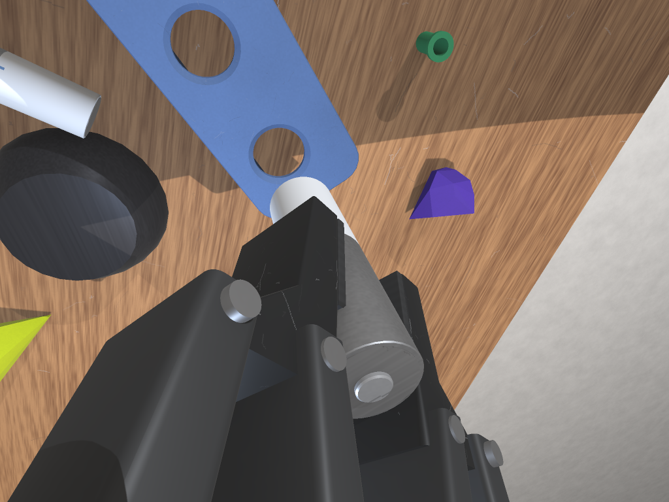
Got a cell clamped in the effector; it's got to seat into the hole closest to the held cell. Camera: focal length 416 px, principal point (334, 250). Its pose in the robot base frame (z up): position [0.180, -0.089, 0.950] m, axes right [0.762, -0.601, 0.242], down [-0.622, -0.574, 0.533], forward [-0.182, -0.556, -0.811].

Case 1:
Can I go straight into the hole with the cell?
Yes. It's lined up and straight, so guide it straight in.
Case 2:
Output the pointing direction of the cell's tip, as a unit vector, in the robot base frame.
[0.00, 0.00, -1.00]
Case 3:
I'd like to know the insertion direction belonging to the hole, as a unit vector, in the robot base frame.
[0.00, 0.00, -1.00]
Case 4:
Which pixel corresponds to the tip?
(301, 205)
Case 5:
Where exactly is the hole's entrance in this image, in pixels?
(280, 155)
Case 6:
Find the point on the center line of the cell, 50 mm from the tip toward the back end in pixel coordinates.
(347, 322)
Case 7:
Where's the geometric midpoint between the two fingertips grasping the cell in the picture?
(334, 268)
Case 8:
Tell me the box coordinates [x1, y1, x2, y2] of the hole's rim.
[253, 129, 305, 179]
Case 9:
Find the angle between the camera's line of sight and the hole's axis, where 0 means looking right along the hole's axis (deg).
21°
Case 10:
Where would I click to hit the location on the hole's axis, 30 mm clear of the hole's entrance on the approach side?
(293, 188)
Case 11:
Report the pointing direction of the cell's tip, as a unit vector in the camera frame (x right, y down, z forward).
[-0.24, -0.53, 0.81]
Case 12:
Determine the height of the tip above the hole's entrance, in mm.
43.1 mm
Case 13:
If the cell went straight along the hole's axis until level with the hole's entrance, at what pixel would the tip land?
(280, 154)
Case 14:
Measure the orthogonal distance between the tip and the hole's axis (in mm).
0.5 mm
